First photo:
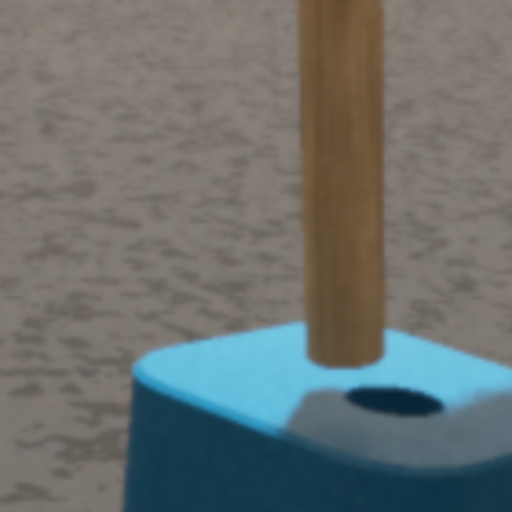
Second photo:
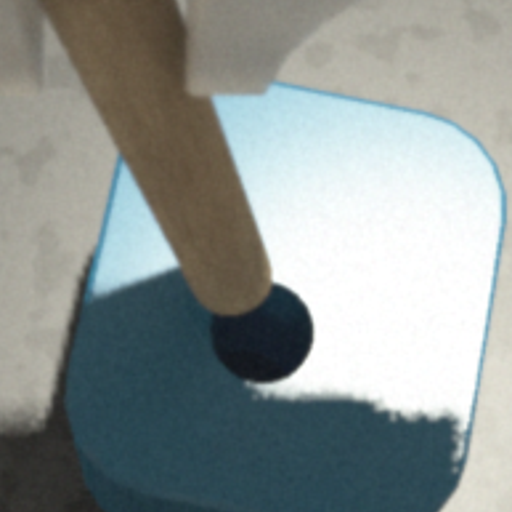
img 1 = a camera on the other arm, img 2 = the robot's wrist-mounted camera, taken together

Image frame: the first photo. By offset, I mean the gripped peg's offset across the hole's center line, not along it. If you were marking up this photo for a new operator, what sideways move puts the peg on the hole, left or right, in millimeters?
Right, 5.9 mm

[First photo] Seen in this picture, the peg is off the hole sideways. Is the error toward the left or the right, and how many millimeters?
Toward the left, 5.9 mm

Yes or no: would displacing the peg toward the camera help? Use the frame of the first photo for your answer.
No

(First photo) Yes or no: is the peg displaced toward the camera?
Yes

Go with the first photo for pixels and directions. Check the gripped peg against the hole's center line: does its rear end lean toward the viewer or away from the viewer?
Toward

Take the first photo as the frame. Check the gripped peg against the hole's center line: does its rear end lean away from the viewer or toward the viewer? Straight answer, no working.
Toward

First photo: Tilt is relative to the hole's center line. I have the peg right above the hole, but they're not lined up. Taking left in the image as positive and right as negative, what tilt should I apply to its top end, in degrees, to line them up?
-7°

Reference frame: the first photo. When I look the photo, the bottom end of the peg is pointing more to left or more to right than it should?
right

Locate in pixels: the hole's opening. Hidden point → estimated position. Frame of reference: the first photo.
(395, 400)

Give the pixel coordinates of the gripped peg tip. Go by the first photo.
(345, 354)

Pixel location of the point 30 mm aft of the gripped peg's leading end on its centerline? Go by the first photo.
(341, 84)

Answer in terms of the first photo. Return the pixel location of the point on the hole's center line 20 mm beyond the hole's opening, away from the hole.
(416, 222)

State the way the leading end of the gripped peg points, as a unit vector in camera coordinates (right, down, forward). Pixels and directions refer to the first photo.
[0.01, 0.92, 0.40]

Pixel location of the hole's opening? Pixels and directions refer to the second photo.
(263, 331)

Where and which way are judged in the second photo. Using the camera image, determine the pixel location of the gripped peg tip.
(231, 274)

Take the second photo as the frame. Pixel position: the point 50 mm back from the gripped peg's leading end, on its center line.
(148, 87)

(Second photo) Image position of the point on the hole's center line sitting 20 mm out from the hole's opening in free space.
(276, 284)

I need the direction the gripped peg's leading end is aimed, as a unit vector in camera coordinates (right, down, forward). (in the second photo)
[0.17, 0.33, 0.93]

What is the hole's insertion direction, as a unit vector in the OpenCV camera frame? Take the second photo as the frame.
[0.00, 0.29, 0.96]

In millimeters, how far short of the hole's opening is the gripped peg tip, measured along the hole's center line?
4.8 mm

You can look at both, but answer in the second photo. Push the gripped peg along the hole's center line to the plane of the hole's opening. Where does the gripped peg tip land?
(229, 285)

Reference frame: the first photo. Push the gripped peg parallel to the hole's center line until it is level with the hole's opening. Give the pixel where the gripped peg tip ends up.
(340, 396)

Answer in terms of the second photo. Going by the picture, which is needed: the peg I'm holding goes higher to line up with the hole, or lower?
lower

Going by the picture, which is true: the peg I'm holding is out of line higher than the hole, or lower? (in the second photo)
higher
